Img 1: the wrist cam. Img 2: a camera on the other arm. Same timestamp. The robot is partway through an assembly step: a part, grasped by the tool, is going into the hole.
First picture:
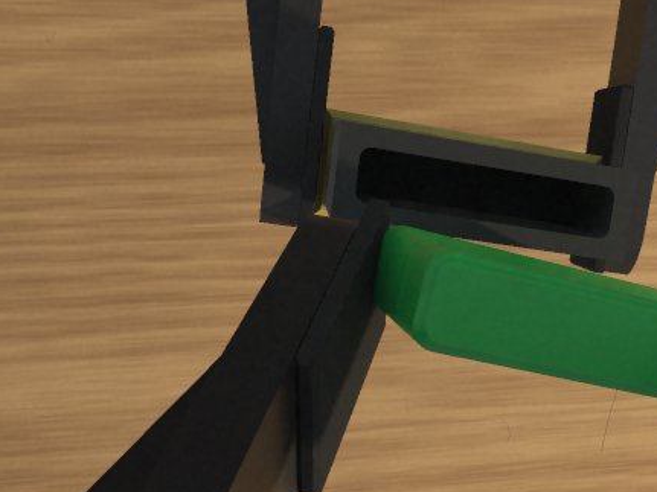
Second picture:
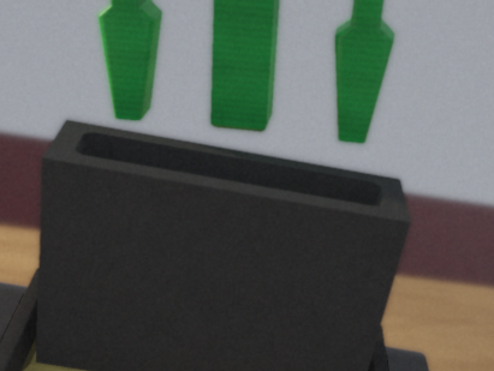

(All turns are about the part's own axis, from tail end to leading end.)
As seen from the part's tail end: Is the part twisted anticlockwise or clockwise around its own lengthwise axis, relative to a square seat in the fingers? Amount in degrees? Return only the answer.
6 deg clockwise
